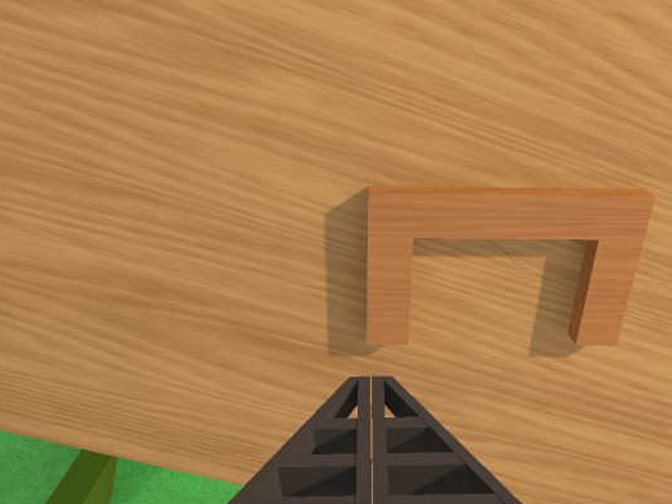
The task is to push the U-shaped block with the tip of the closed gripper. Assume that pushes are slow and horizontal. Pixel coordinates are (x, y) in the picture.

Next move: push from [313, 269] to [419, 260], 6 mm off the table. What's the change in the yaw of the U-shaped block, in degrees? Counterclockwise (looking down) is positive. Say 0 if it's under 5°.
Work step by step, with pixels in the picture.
In the picture, it goes mostly right.
The center of mass is at [501, 250].
The push's line passes through the center of mass.
Pushing right, through the center of mass, slides it with almost no turn.
Answer: 0
